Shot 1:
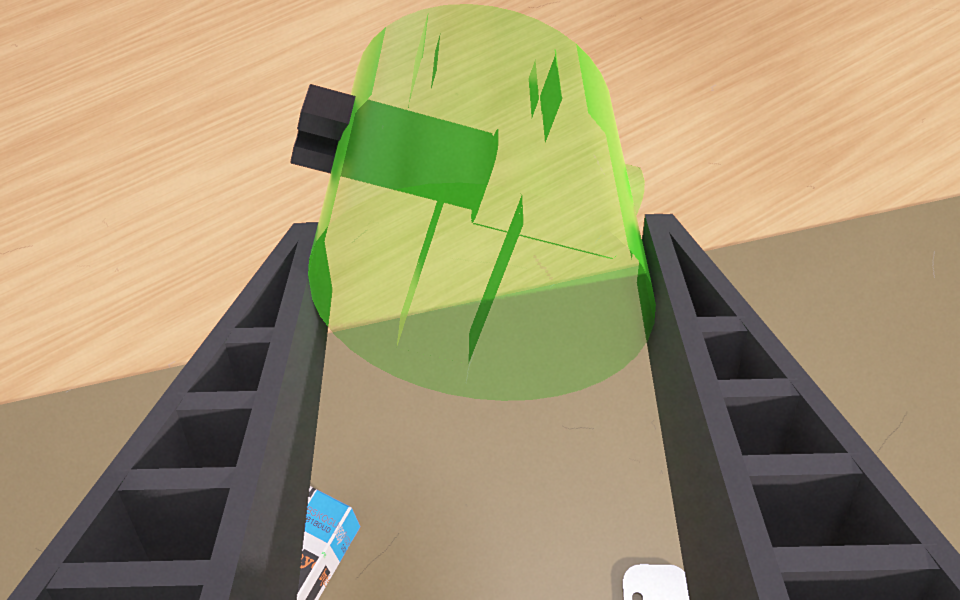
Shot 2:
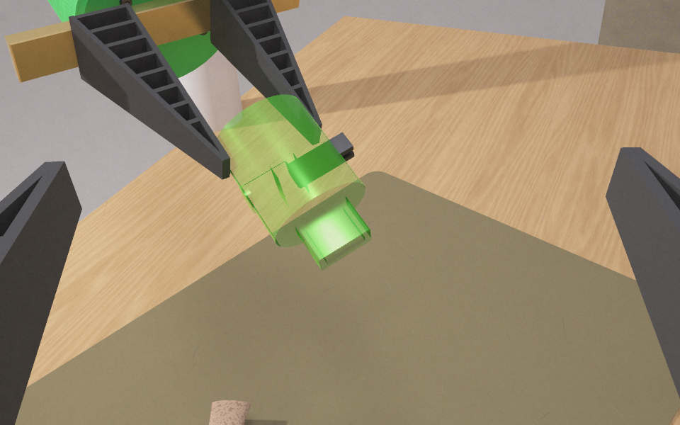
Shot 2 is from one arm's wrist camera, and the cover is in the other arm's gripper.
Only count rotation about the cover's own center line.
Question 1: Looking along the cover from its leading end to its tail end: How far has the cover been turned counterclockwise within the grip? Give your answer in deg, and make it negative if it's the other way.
18
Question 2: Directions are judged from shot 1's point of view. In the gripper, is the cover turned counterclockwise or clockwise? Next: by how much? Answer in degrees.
18 deg clockwise
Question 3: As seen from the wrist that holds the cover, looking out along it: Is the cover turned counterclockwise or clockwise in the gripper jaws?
Clockwise
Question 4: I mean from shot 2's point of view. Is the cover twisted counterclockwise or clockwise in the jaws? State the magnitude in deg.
18 deg counterclockwise
